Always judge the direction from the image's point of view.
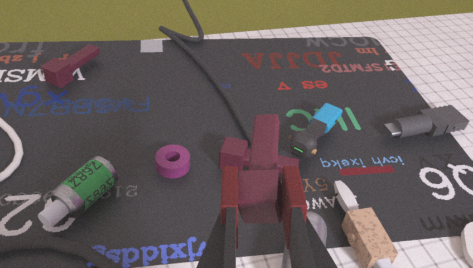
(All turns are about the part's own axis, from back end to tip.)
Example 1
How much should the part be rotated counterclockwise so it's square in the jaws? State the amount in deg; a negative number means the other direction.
-11
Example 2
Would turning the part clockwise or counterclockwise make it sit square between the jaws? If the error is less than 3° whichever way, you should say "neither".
clockwise
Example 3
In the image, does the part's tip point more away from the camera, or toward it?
away
